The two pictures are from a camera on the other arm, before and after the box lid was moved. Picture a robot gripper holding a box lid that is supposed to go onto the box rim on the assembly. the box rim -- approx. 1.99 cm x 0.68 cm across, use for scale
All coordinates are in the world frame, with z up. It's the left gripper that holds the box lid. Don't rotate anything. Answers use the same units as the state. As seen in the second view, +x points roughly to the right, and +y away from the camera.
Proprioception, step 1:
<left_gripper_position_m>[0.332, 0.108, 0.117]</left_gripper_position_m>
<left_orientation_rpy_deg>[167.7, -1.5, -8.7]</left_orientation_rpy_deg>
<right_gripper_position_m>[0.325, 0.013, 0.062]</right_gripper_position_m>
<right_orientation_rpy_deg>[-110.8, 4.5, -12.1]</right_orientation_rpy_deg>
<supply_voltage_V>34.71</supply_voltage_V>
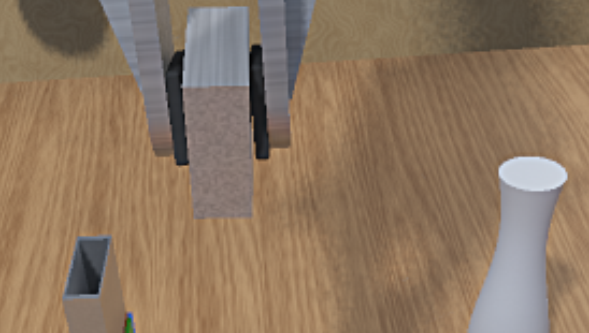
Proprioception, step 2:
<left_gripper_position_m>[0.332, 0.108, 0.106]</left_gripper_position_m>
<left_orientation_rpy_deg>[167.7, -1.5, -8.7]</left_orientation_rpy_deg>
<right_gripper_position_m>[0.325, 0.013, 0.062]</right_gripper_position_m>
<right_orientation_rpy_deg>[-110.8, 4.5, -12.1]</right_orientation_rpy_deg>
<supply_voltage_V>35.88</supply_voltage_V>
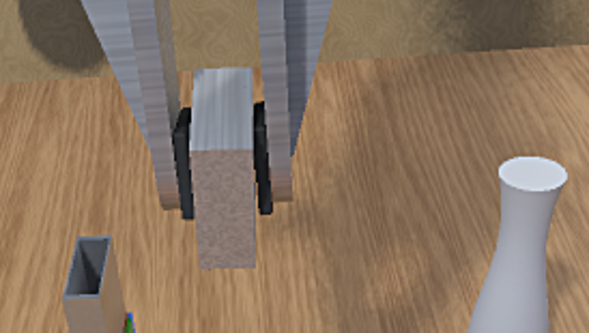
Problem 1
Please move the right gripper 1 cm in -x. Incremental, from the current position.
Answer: [-0.010, 0.000, 0.000]
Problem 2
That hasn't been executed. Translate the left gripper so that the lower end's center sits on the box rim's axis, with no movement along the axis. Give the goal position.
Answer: [0.305, 0.105, 0.106]
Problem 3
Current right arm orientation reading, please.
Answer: [-110.8, 4.5, -12.1]
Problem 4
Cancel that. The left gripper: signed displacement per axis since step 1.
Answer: [0.000, 0.000, -0.011]
